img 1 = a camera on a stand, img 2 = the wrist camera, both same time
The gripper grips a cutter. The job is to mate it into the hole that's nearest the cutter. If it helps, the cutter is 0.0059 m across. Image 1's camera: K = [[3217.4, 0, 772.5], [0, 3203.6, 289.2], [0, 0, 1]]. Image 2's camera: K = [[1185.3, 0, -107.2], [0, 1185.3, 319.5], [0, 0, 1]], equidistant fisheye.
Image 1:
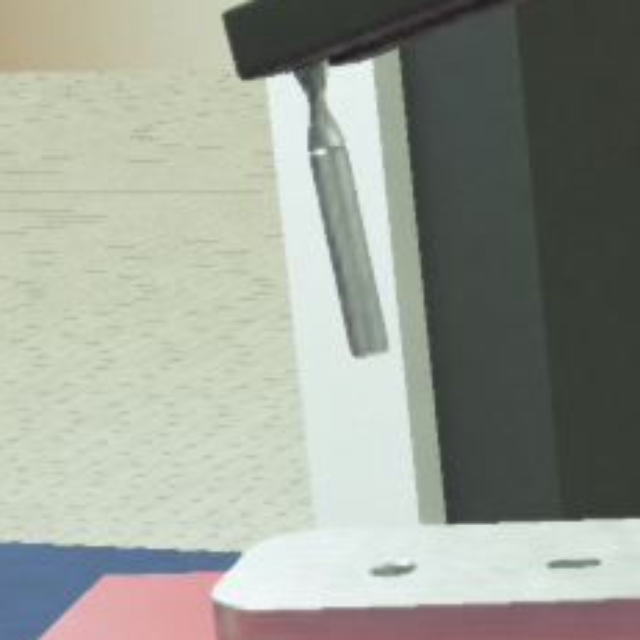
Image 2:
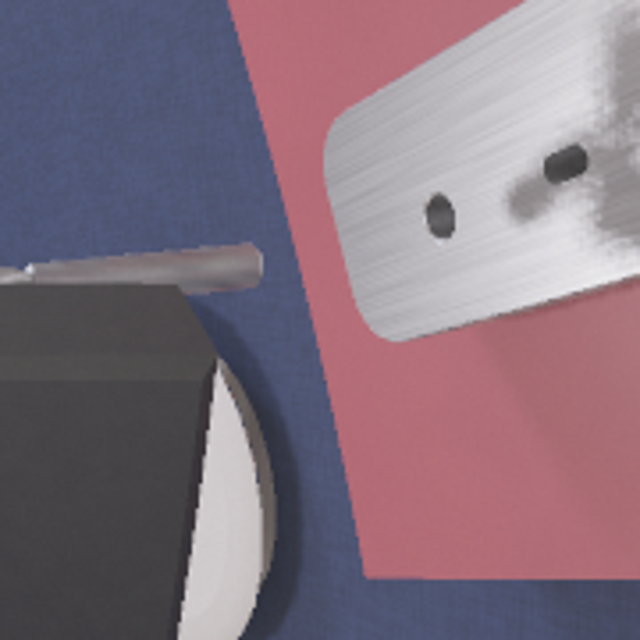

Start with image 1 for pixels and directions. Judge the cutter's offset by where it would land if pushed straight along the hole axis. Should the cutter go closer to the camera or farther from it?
Farther

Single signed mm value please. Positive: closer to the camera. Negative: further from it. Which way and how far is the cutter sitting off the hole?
3

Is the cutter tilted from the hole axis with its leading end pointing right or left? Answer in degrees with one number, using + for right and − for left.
6

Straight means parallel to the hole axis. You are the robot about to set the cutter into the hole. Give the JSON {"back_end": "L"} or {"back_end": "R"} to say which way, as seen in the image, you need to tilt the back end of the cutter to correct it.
{"back_end": "R"}

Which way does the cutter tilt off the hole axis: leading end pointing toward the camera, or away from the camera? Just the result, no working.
Toward

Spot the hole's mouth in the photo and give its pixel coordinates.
(393, 569)

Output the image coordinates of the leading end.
(371, 354)

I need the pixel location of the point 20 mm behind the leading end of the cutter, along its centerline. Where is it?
(343, 224)

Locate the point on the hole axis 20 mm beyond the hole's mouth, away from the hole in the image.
(379, 443)

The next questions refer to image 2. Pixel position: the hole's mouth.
(438, 217)

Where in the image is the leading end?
(256, 265)

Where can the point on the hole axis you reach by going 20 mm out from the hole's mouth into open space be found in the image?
(334, 234)

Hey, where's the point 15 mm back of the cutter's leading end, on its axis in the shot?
(151, 275)

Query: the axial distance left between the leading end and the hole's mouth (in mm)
34

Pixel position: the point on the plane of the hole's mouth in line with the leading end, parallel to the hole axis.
(446, 232)

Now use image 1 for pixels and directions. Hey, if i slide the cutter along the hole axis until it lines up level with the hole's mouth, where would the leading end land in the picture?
(394, 574)
